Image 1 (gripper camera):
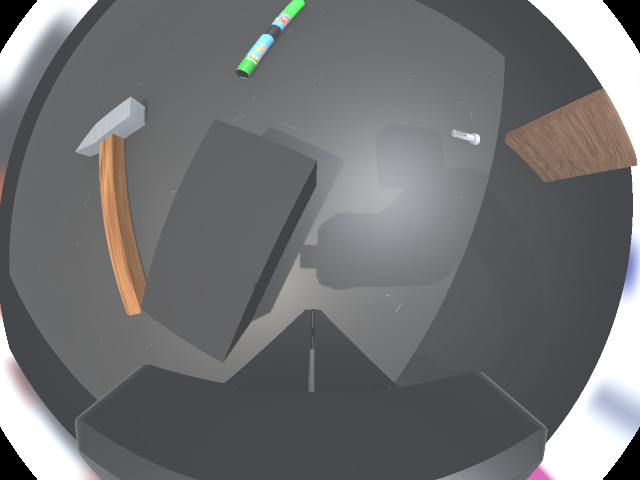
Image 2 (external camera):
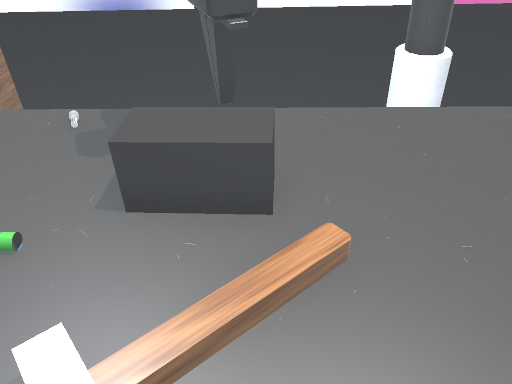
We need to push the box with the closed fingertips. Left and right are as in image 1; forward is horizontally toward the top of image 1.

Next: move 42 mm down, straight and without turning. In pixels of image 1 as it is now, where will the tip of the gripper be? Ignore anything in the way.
[313, 299]

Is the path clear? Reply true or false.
true
